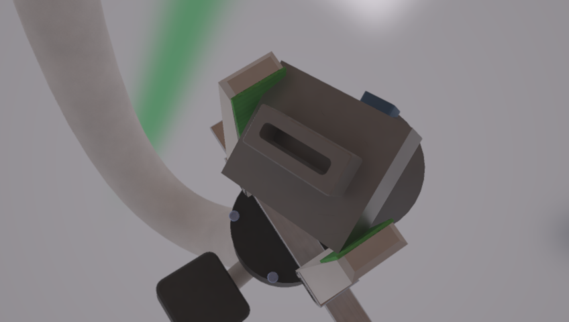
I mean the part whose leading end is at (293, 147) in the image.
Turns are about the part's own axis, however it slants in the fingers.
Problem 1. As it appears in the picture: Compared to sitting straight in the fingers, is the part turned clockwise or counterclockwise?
counterclockwise

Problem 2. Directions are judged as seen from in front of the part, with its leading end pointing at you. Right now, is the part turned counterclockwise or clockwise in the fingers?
counterclockwise

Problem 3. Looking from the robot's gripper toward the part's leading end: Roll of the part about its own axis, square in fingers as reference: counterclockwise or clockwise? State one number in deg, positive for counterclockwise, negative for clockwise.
-25
